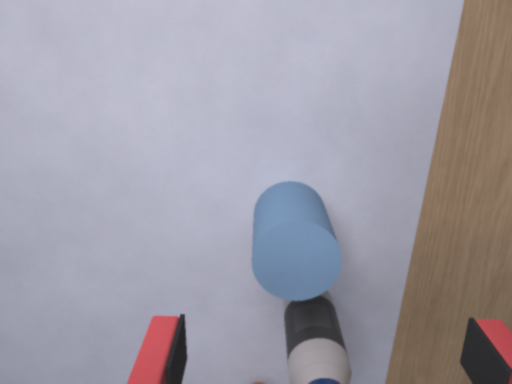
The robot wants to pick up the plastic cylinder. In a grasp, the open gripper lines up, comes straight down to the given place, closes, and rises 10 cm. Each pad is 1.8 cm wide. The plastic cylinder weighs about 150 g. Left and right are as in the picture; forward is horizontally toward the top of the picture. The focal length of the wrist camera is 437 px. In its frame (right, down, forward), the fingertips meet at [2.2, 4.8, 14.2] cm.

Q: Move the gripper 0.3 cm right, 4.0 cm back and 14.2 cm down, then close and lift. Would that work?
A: Yes

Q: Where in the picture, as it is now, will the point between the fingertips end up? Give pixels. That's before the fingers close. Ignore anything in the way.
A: [297, 247]

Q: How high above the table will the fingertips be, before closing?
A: 4.7 cm
